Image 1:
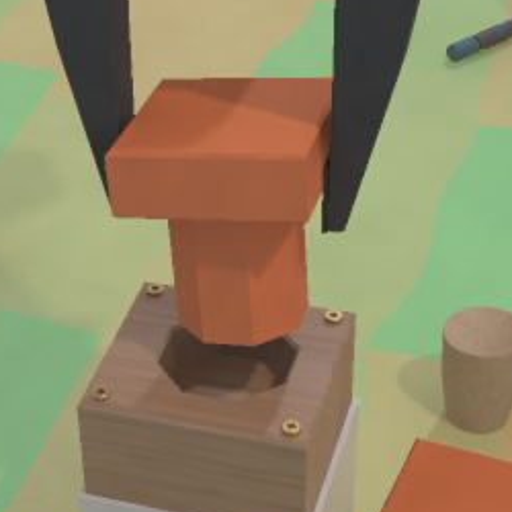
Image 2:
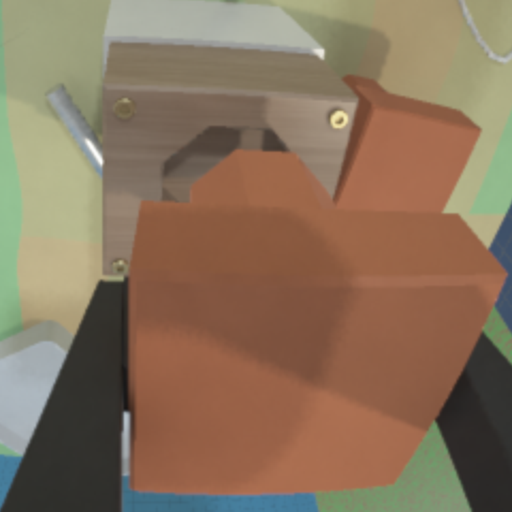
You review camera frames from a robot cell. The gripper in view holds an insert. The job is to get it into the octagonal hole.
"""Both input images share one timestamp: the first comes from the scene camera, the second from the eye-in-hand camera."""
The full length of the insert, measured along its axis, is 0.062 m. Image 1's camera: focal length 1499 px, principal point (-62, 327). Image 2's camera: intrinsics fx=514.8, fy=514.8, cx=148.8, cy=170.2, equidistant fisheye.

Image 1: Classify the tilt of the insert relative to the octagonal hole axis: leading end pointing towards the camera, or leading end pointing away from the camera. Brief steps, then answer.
If it were straight, the insert would be seen about 52° from end-on
It's seen about 60° from end-on
Its tail end leans 60 - 52 = 8° away from the camera, so its leading end points towards the camera
Answer: towards
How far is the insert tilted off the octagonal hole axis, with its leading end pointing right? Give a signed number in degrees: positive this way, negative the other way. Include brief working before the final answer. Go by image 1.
Leading end at (243, 313)
50 mm back along its center line: (230, 155)
If it were straight, that would be at (241, 165)
The difference has a component of 11.4 px left
At about 3.77 px/mm, that's 11.4 / 3.77 = 3.0 mm
Its tail end leans asin(3.0 / 50) = 3° that way, so its leading end points right
Answer: 3
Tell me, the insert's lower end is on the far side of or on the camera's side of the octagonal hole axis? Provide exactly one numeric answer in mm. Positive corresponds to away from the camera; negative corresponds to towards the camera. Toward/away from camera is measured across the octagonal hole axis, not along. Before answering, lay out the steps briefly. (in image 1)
Image 1: leading end at (243, 313), octagonal hole at (227, 354)
Image 2: leading end at (257, 214), octagonal hole at (231, 191)
Let g be the gap along the axis, d the offset away from image 1's camera, and s the offset to the right in image 1
s ≈ 4.8 mm
In image 1 it looks 11.7 mm out along the axis: 0.78 g + 0.63 d = 11.7
In image 2 it looks 7.4 mm out along the axis: 0.58 g - 0.81 d + 0.07 s = 7.4
Solving: g = 14.0 mm, d = 1.3 mm
Answer: 1.3
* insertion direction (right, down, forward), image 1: [0.13, 0.79, 0.60]
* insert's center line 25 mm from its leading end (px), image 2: (271, 274)
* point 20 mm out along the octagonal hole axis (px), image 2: (243, 237)
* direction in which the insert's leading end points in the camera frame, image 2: [0.06, -0.42, 0.91]
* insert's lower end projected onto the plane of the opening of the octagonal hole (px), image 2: (247, 184)
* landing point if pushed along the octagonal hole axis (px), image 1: (243, 351)
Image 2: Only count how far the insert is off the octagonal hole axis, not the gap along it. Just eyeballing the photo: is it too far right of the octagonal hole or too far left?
It's too far right.
